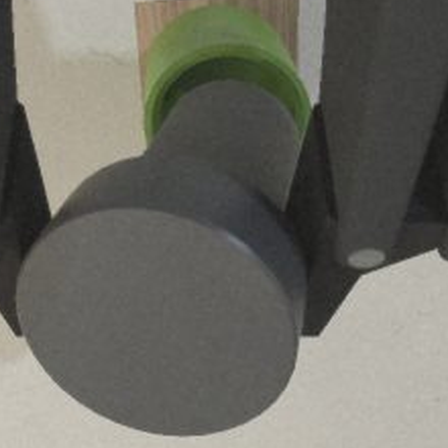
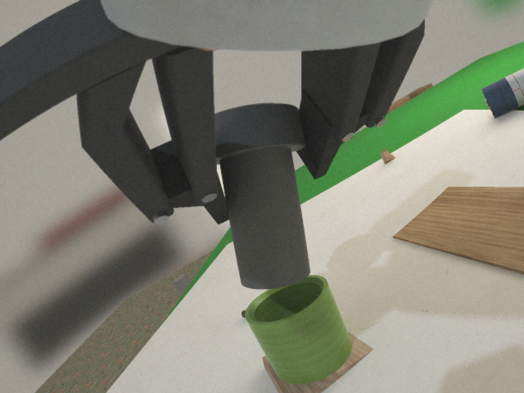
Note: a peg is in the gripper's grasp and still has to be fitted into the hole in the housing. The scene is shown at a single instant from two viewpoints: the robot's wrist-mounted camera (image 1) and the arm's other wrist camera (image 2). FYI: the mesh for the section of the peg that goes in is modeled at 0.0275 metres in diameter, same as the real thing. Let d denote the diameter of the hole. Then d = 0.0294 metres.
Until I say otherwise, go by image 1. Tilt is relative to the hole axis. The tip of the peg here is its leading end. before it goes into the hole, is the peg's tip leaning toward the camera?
no

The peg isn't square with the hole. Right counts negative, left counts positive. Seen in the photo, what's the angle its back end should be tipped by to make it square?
-14°

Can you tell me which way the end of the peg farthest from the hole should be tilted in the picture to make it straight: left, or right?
Right
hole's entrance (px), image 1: (228, 123)
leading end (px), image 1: (231, 144)
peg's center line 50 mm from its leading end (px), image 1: (172, 283)
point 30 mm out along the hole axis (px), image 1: (241, 191)
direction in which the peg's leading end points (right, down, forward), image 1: [0.25, -0.60, 0.76]
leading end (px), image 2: (275, 276)
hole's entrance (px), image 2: (285, 298)
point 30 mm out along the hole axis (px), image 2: (254, 231)
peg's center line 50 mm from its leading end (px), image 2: (254, 148)
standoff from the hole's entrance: 10.4 mm
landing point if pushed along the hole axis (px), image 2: (285, 297)
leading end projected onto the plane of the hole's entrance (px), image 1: (227, 123)
